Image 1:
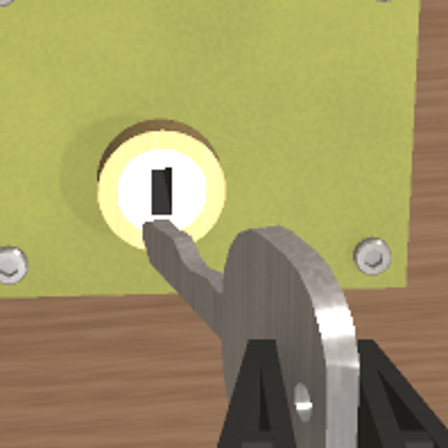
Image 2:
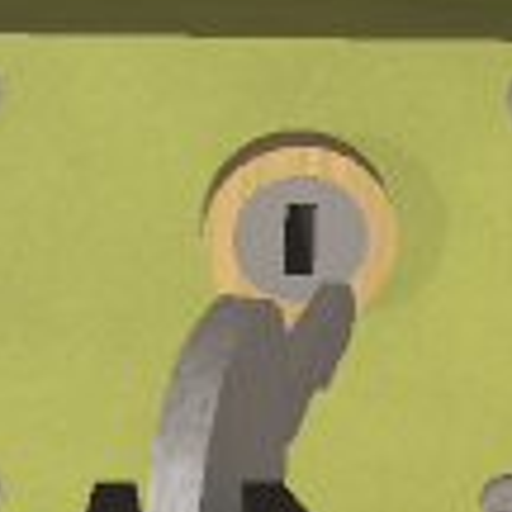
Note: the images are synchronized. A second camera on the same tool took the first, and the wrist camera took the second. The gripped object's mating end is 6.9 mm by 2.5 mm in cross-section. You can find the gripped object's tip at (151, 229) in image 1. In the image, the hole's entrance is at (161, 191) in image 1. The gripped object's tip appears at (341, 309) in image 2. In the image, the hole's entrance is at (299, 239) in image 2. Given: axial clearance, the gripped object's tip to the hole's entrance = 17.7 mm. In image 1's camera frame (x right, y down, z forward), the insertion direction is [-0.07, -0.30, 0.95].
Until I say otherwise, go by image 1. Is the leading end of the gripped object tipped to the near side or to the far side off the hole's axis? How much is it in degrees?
Near side, 3 degrees

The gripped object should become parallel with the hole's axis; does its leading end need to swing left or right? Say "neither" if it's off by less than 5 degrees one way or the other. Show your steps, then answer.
Leading end at (151, 229)
50 mm back along its center line: (307, 388)
If it were straight, that would be at (177, 398)
The difference has a component of 130.7 px right
At about 9.8 px/mm, that's 130.7 / 9.8 = 13.3 mm
Its rear end leans asin(13.3 / 50) = 15° that way, so its leading end points left
Answer: Right

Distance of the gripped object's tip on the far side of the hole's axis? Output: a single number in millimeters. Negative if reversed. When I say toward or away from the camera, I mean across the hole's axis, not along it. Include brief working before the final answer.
Image 1: leading end at (151, 229), hole at (161, 191)
Image 2: leading end at (341, 309), hole at (299, 239)
Let g be the gap along the axis, d the offset away from image 1's camera, and s the offset to the right in image 1
s ≈ -2.3 mm
In image 1 it looks 4.7 mm out along the axis: 0.32 g + 0.95 d + 0.02 s = 4.7
In image 2 it looks 6.8 mm out along the axis: 0.31 g - 0.95 d - 0.08 s = 6.8
Solving: g = 18.0 mm, d = -1.1 mm
Answer: -1.1
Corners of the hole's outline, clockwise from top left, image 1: (151, 168), (171, 167), (171, 215), (152, 215)
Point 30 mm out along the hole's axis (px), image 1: (176, 267)
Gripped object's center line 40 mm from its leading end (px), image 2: (234, 482)
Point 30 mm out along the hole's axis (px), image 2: (323, 350)
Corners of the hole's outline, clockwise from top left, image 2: (286, 202), (316, 203), (313, 275), (283, 274)
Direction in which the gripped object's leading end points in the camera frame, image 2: [0.34, -0.27, 0.90]
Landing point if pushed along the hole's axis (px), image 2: (325, 246)
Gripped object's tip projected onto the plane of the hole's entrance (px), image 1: (144, 187)

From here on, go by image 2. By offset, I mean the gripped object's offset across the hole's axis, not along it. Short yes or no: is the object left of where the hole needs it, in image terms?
No

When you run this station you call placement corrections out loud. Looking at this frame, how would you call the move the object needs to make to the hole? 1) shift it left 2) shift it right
1

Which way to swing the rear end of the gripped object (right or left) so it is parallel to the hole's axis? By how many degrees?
Right, 15 degrees
